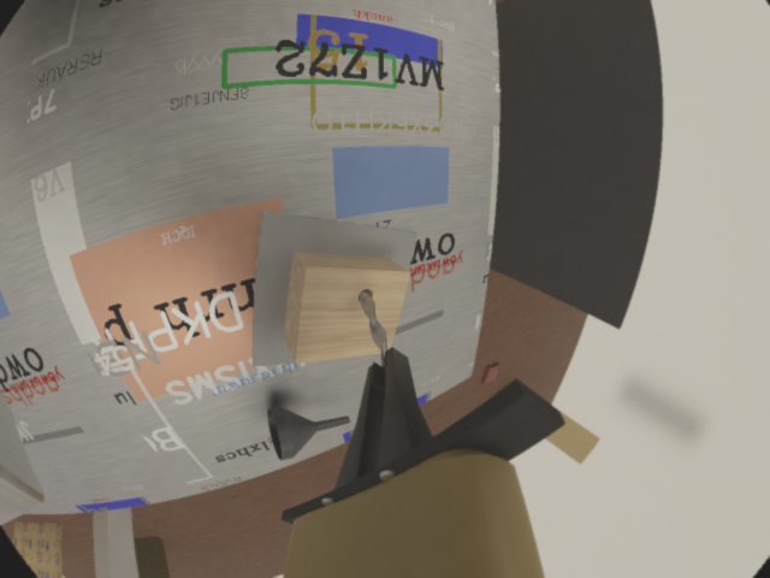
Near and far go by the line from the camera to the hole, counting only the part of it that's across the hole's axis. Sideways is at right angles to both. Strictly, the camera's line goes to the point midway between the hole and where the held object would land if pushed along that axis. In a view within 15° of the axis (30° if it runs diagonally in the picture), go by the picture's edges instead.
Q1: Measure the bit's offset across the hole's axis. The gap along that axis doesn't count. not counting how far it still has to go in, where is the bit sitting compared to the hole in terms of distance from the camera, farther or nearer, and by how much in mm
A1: nearer, 1.5 mm

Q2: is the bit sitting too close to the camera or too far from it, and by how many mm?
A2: too close to the camera, 1.5 mm

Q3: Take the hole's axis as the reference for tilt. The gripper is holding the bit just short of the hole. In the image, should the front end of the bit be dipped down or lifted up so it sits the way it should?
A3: down

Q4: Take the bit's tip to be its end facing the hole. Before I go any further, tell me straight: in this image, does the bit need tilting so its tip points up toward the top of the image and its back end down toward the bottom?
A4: No
